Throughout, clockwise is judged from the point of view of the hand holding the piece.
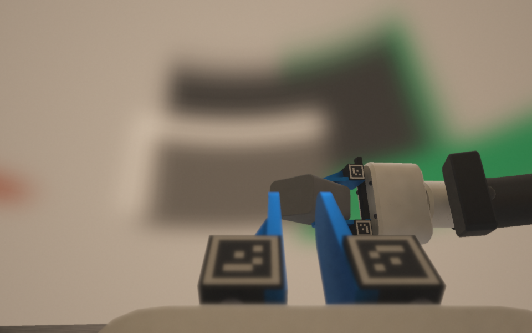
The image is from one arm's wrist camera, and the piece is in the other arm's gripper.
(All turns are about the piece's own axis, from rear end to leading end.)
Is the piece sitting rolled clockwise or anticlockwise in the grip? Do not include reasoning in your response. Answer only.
anticlockwise
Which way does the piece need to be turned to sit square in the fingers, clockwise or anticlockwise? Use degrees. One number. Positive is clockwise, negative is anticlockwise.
6
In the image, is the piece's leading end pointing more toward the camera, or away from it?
toward
